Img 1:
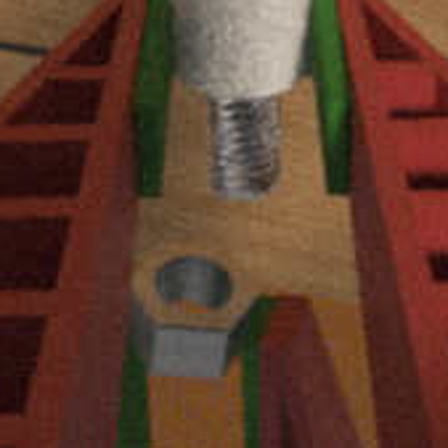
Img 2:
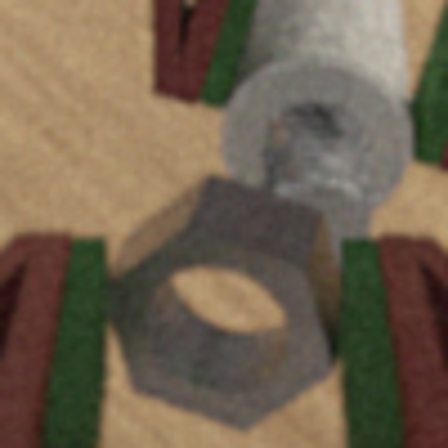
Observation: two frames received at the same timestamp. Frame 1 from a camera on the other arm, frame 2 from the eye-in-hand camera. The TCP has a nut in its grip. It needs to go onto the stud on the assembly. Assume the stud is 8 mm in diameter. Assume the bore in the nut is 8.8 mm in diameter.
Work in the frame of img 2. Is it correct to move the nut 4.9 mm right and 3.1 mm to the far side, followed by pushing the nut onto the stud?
No. Tilt the nut's rear end 10° right and 4° to the near side, pivoting on its leading end. Then make that move, and push it straight on.
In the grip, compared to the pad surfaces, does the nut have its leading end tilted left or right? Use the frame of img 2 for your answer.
right
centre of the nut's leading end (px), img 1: (194, 284)
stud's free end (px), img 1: (243, 180)
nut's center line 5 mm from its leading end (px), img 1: (188, 318)
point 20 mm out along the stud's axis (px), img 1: (245, 336)
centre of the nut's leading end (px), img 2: (239, 271)
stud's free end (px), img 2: (316, 232)
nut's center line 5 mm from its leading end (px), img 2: (222, 315)
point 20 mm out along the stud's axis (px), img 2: (315, 390)
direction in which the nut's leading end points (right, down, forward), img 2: [0.20, -0.42, 0.88]
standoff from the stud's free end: 11.5 mm
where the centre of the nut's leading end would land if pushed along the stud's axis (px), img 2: (245, 187)
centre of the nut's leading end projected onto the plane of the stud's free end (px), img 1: (191, 191)
